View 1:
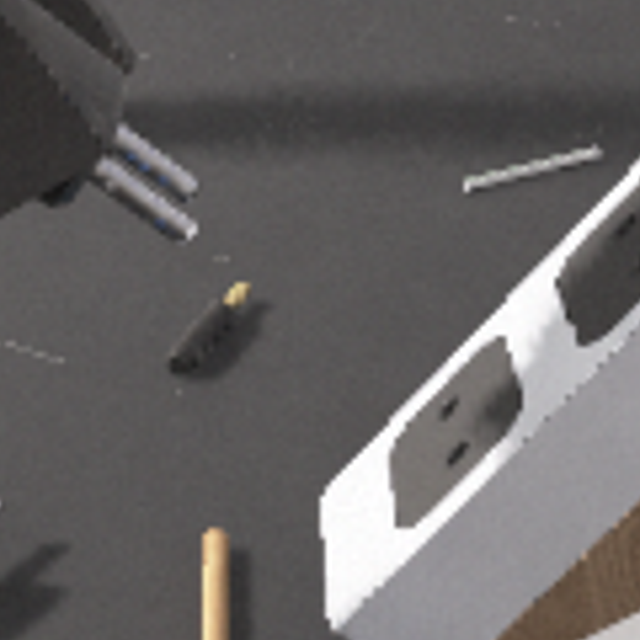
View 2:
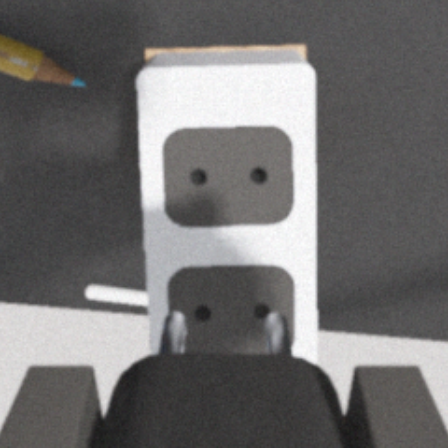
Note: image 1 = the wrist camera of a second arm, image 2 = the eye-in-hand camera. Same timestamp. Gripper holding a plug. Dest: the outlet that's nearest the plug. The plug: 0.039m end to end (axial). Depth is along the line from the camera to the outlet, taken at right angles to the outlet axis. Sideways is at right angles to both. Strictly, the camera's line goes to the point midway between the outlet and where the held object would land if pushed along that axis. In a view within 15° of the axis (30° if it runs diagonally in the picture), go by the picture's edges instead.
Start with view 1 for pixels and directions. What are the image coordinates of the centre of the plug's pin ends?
(191, 214)

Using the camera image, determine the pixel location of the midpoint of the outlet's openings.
(451, 430)

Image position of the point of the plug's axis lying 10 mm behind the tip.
(134, 173)

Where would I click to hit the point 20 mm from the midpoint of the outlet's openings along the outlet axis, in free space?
(365, 357)

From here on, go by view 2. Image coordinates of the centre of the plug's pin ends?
(225, 321)

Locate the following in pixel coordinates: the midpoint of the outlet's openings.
(228, 177)

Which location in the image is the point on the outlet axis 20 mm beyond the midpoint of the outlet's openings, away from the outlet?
(229, 214)

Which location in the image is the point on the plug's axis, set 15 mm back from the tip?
(224, 394)

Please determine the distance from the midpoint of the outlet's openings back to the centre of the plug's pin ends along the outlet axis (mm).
55.6

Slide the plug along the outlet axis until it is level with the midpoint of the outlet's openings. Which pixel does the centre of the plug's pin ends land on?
(225, 176)

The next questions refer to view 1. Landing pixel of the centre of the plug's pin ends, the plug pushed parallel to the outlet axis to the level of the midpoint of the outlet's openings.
(450, 434)

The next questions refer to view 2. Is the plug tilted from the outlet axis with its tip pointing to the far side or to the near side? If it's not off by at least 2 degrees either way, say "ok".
Far side

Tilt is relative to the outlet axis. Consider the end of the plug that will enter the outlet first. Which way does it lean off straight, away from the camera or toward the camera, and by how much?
Away from the camera, 4°

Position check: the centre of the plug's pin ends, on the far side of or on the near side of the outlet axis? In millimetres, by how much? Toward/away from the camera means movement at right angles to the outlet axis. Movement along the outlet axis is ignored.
0.3 mm to the near side

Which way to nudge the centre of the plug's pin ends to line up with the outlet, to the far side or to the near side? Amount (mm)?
0.3 mm to the far side
